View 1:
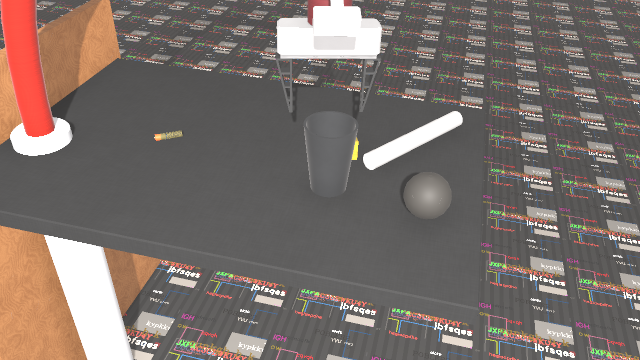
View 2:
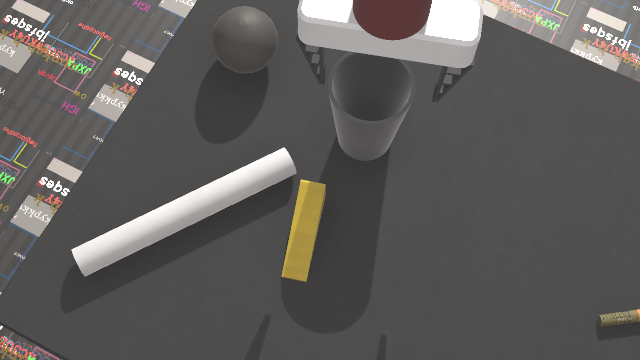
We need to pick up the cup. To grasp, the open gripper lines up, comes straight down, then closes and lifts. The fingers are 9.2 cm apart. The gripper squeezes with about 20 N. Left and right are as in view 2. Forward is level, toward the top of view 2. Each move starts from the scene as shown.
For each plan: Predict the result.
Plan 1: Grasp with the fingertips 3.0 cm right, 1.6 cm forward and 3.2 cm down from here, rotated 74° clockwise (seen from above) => It slips out as the fingers close.
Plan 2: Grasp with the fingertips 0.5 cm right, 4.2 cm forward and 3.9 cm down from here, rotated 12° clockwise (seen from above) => It slips out as the fingers close.
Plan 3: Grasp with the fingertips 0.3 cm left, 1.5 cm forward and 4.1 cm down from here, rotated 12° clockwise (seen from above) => It's held firmly, and lifts cleanly.
